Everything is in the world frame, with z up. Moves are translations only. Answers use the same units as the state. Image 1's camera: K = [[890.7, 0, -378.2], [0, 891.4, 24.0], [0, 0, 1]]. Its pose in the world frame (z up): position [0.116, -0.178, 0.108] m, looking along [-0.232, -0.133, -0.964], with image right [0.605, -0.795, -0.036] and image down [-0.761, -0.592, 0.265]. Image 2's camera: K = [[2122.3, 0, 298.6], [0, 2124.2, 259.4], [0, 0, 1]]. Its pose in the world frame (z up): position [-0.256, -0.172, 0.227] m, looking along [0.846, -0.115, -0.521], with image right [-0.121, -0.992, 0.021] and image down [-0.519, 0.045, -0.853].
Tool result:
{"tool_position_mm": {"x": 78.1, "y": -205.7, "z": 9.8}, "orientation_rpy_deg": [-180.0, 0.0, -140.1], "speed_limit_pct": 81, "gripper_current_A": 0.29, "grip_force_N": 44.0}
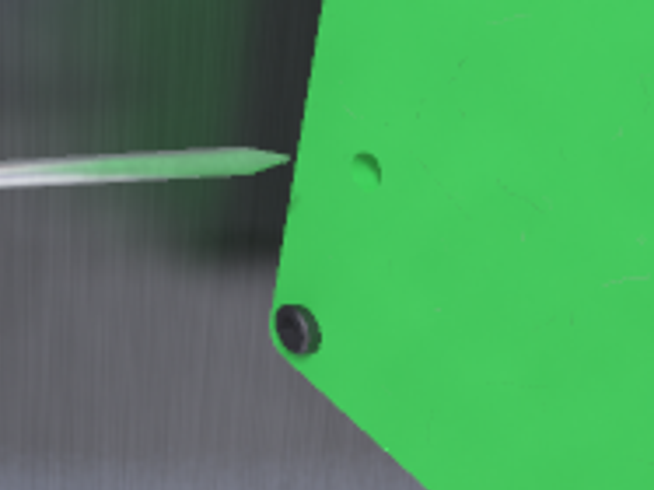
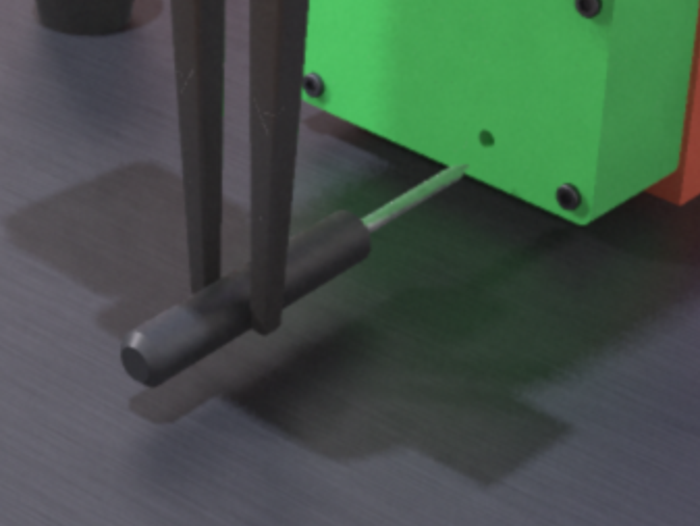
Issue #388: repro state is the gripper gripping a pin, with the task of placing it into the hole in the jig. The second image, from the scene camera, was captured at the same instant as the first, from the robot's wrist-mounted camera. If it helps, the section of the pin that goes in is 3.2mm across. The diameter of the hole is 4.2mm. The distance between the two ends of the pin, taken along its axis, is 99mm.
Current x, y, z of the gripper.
{"x": 78.1, "y": -205.7, "z": 9.8}

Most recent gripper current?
0.29 A
